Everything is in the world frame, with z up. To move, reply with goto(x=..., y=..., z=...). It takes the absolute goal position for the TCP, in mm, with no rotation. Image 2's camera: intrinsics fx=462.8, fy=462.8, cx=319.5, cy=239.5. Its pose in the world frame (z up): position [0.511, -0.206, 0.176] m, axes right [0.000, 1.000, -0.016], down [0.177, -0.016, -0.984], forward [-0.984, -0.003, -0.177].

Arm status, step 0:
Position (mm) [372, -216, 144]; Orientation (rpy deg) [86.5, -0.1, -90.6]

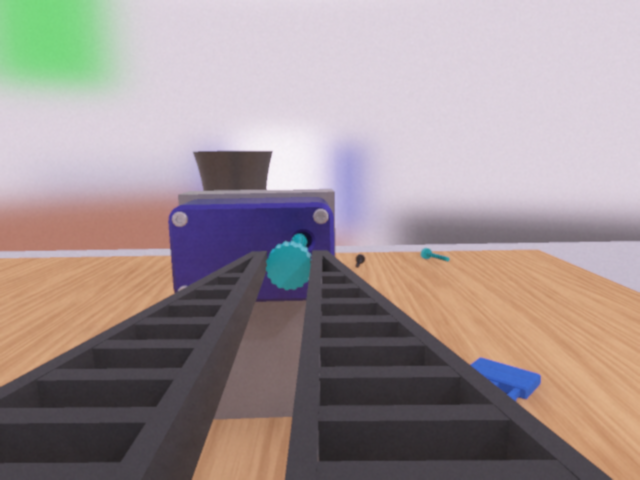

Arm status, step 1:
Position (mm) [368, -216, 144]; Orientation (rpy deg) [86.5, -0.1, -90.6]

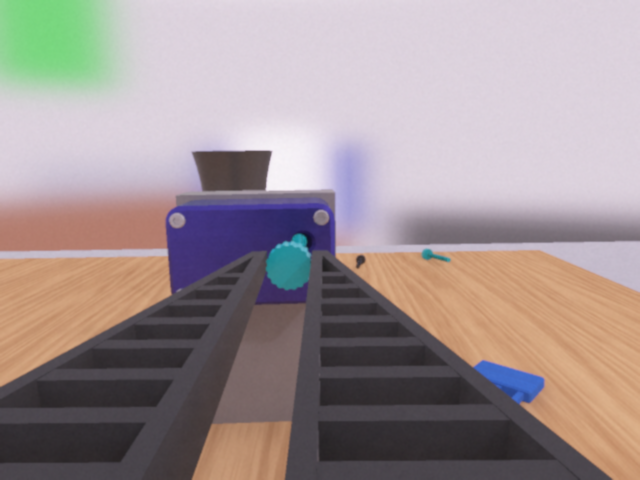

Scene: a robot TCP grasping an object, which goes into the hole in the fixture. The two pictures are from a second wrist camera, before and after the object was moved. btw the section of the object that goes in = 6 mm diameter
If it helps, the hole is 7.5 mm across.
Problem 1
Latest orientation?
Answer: [86.5, -0.1, -90.6]
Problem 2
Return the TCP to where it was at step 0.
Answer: goto(x=372, y=-216, z=144)
